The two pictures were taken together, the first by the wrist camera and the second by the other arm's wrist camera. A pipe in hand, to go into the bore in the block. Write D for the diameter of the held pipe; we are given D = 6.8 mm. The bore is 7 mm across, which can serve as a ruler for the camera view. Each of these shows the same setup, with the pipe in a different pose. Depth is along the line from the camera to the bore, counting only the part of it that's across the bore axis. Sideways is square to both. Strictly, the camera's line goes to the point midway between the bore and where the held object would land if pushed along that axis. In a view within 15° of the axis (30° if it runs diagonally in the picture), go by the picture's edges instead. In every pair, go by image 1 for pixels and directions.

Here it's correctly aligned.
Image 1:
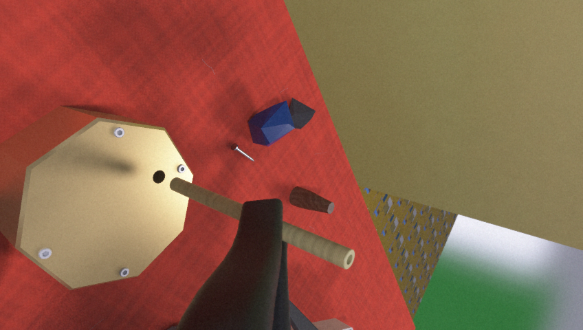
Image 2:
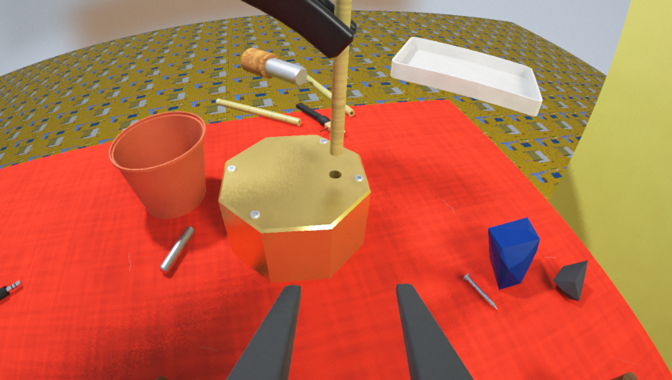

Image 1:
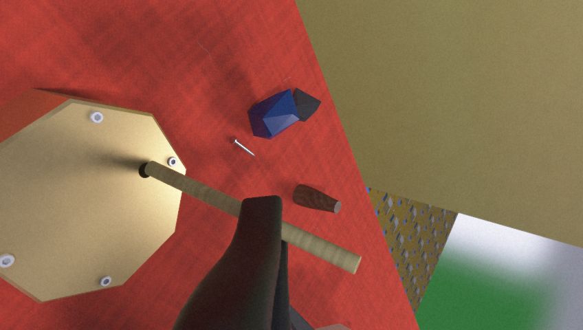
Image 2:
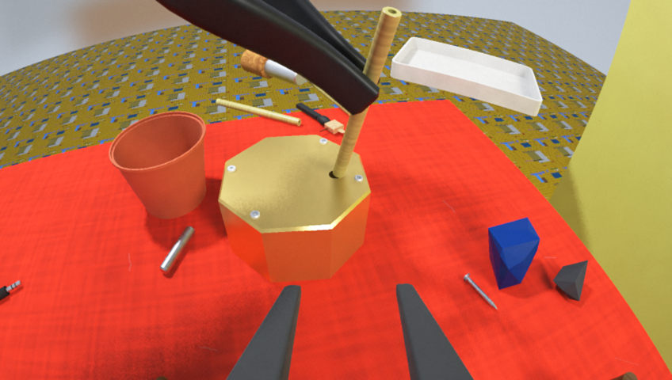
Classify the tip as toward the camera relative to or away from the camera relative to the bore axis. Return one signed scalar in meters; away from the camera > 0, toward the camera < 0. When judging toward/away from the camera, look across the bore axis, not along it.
0.001
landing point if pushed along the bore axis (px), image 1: [149, 167]
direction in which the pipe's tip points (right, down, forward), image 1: [-0.88, -0.35, 0.33]

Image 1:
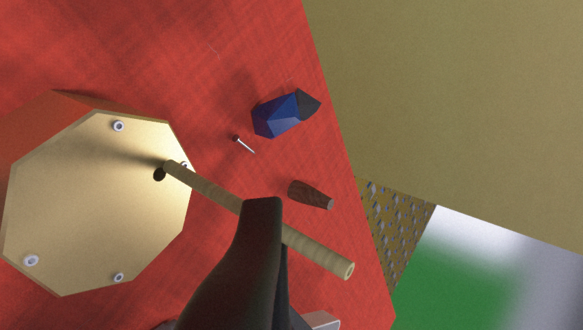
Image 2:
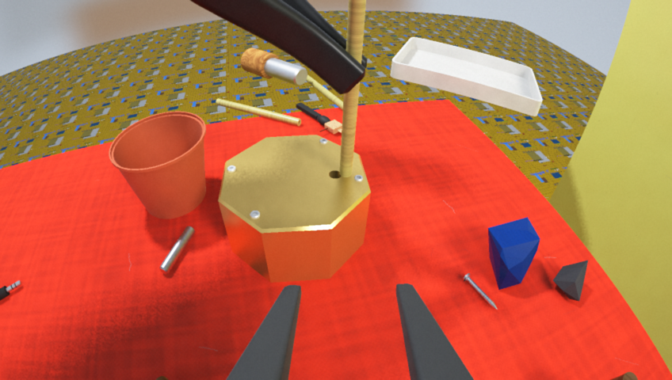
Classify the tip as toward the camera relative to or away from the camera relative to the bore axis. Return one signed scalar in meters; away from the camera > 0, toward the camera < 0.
0.002
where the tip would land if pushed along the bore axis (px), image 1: [168, 165]
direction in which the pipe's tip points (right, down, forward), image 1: [-0.79, -0.36, 0.50]

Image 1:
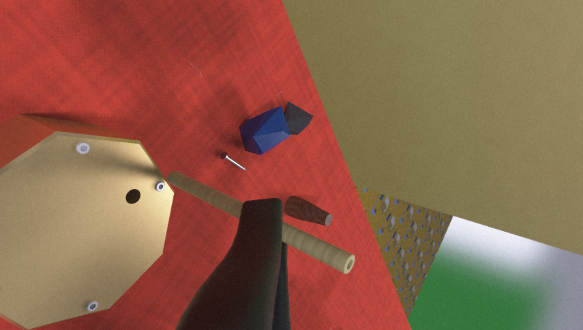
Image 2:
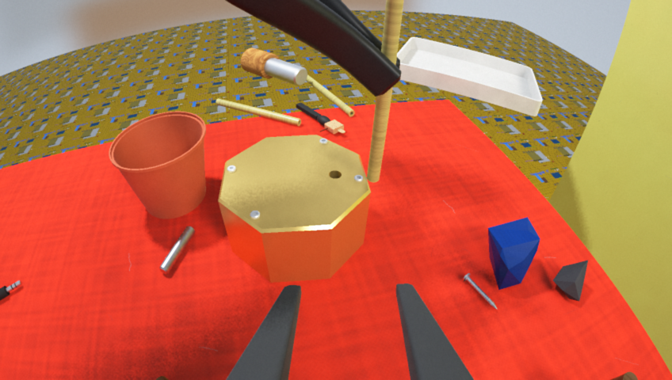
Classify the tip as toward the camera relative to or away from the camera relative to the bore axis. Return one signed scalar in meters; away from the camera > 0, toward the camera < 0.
0.013
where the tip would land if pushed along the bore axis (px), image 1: [172, 176]
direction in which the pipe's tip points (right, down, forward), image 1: [-0.78, -0.27, 0.57]

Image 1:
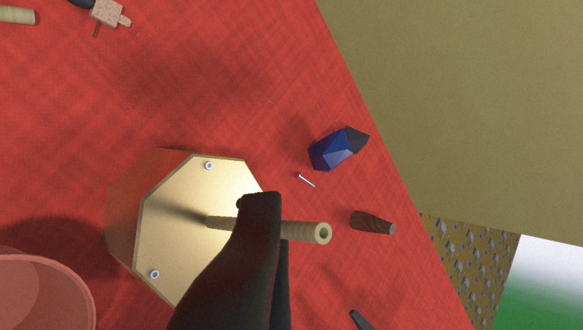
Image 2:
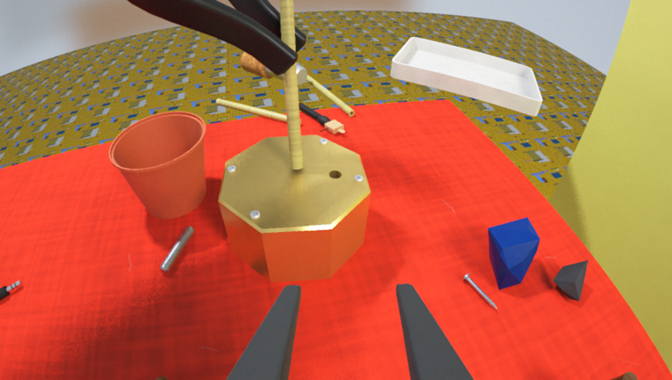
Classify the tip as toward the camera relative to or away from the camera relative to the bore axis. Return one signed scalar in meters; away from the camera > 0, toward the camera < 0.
-0.016
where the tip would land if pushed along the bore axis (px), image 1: [209, 221]
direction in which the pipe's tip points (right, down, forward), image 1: [-0.54, 0.10, 0.84]
